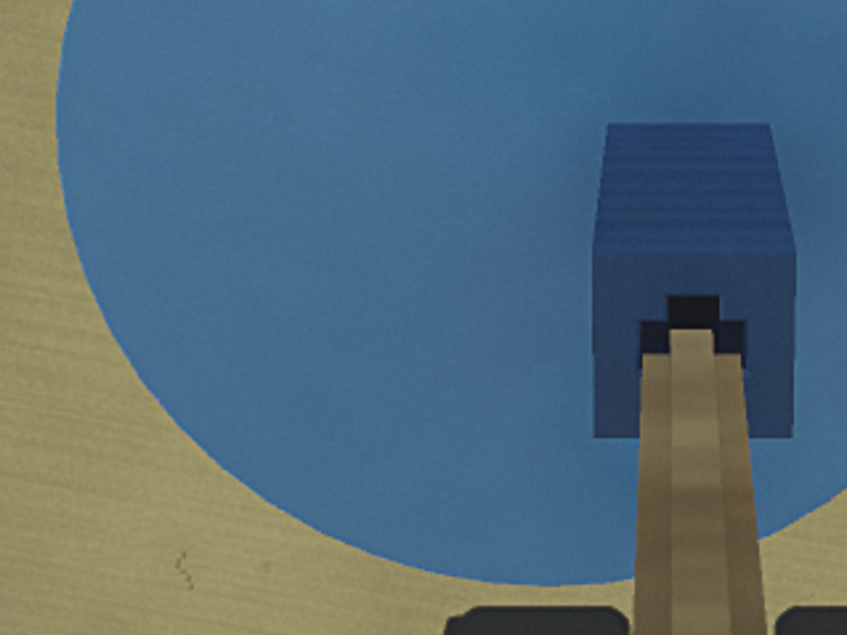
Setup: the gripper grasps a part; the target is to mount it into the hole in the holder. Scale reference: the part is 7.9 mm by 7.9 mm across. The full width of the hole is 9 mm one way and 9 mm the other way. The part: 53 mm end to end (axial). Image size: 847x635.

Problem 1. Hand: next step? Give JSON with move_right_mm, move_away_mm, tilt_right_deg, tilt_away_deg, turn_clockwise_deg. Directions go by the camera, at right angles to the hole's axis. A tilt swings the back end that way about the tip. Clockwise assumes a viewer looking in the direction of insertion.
{"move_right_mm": 0.3, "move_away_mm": 0.0, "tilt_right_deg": 0, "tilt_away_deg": 0, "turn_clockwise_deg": 0}
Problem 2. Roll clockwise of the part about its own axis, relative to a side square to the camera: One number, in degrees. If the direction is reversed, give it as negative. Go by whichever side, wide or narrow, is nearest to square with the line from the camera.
2
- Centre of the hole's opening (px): x=693, y=347
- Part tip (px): x=691, y=373
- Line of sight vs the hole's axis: 29°
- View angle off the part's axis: 30°
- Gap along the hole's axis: 4.3 mm
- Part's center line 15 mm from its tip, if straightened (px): x=694, y=483
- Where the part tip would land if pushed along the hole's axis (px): x=690, y=347
